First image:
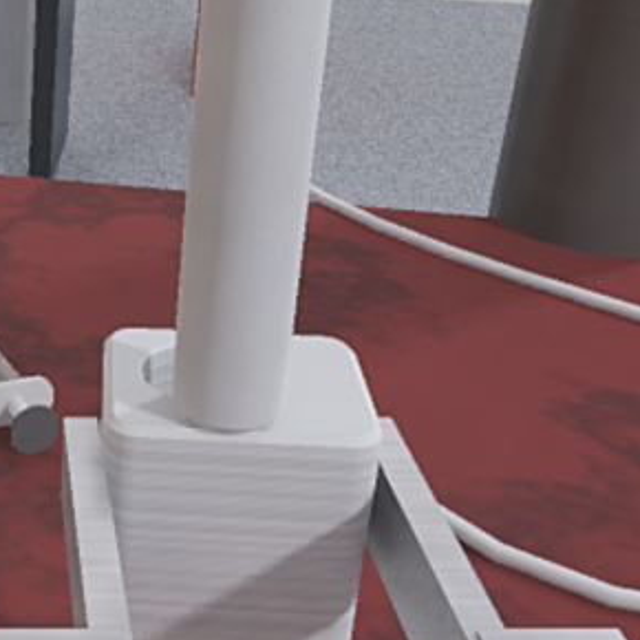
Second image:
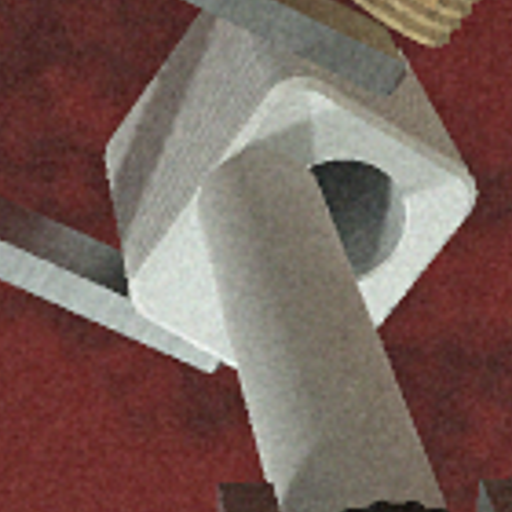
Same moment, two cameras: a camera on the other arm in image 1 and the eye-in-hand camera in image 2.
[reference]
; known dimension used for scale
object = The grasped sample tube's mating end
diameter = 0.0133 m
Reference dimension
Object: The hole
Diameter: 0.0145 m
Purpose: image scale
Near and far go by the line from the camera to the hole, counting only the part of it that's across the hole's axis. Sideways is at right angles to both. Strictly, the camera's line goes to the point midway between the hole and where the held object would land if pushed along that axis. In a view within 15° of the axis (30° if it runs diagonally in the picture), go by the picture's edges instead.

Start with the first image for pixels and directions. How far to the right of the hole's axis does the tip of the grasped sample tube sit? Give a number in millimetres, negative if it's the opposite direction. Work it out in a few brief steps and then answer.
Tip at (225, 406), hole at (198, 370)
Gap along the axis ≈ 0.1 mm
Pushed straight in, it lands at (225, 407)
Its miss has a component of 30.1 px to the right
Scale that way ≈ 8.21 px/mm
Offset = 30.1 / 8.21 = 3.7 mm
Answer: 3.7

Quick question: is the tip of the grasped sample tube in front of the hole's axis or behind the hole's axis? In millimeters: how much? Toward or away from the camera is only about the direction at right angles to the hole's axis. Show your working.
The first image: tip at (225, 406), hole at (198, 370)
The second image: tip at (257, 202), hole at (339, 222)
Let g be the gap along the axis, d the offset away from the first image's camera, and s the offset to the right in the first image
s ≈ 3.7 mm
In the first image it looks -4.0 mm out along the axis: 0.87 g + 0.49 d - 0.01 s = -4.0
In the second image it looks -5.1 mm out along the axis: 0.46 g + 0.79 d + 0.41 s = -5.1
Solving: g = 0.2 mm, d = -8.5 mm
Answer: 8.5 mm in front
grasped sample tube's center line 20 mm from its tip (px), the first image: (240, 256)
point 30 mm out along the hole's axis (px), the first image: (218, 147)
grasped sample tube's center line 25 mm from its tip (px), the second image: (293, 311)
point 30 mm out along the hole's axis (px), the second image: (393, 357)
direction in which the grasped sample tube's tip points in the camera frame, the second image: [-0.01, -0.43, 0.90]
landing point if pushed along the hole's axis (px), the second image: (257, 202)

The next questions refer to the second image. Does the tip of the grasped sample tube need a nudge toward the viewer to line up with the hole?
no

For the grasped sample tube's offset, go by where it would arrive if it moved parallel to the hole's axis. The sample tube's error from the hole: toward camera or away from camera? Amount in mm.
Toward camera, 5.6 mm.
